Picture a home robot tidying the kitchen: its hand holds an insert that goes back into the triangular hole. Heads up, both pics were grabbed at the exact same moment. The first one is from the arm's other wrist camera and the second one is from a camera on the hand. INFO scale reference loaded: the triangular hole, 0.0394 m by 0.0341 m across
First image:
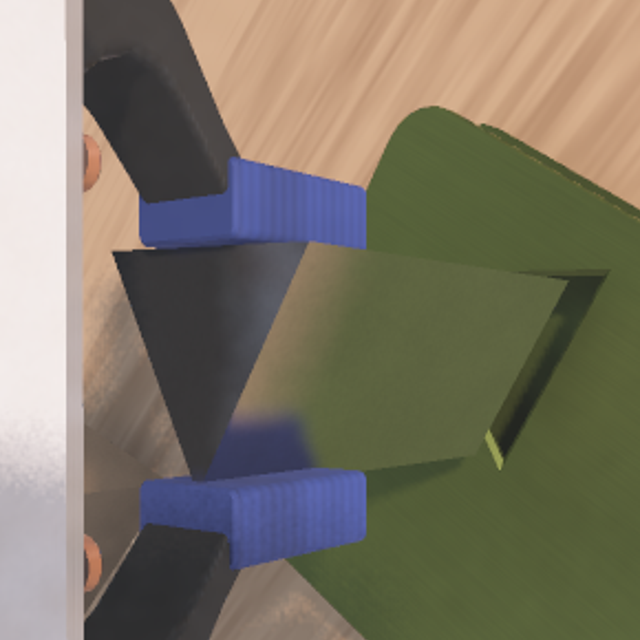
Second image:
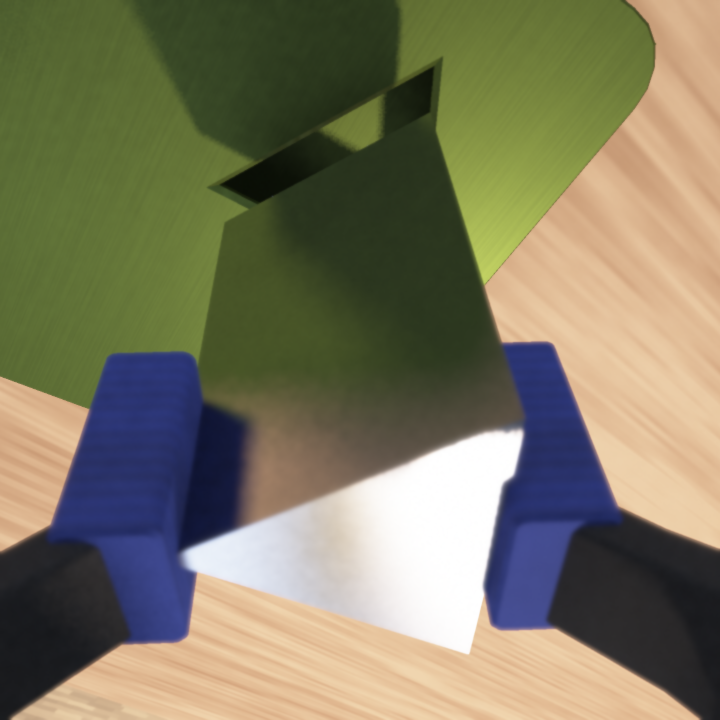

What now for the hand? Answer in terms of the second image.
It's lined up and straight, so guide it straight in.
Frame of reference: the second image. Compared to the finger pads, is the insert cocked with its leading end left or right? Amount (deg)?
0 degrees
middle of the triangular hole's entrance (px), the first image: (503, 338)
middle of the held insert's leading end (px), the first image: (478, 340)
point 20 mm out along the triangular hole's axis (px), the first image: (441, 335)
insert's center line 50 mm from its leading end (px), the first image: (274, 332)
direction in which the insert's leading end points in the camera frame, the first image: [0.55, -0.01, 0.84]
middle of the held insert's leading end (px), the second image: (355, 222)
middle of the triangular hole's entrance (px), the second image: (355, 188)
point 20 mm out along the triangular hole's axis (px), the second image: (361, 251)
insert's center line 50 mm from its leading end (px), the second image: (374, 457)
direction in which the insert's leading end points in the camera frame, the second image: [-0.04, -0.64, 0.77]
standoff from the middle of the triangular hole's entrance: 10 mm
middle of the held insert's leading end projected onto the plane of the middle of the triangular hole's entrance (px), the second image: (352, 193)
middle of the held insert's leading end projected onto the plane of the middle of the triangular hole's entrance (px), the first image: (507, 341)
